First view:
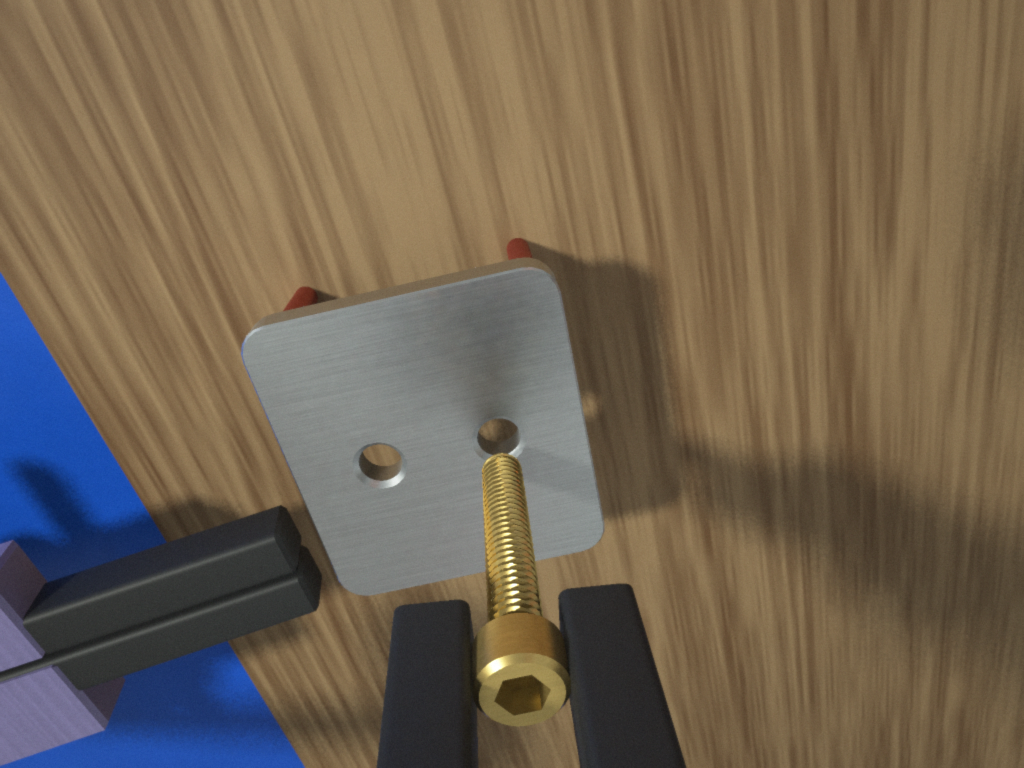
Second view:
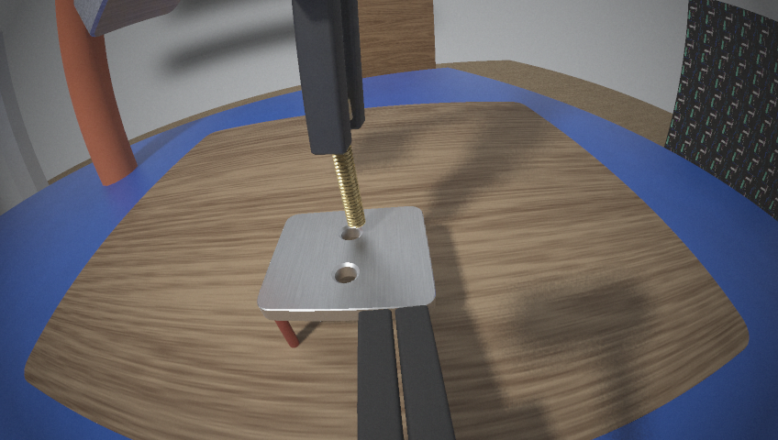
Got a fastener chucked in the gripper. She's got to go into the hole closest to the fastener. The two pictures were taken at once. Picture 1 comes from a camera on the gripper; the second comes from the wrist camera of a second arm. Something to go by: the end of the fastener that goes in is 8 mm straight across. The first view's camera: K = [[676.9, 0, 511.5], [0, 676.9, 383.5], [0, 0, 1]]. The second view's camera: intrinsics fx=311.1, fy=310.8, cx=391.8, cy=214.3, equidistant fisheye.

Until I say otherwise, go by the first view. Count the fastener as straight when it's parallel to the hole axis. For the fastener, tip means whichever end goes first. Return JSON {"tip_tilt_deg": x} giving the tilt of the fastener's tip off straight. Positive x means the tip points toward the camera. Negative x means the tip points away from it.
{"tip_tilt_deg": -2}
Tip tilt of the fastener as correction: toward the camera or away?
As correction, the tip should be tilted 2° toward the camera.
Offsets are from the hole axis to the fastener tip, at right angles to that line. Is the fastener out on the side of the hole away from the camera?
Yes
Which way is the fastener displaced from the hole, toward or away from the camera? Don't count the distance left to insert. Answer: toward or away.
away
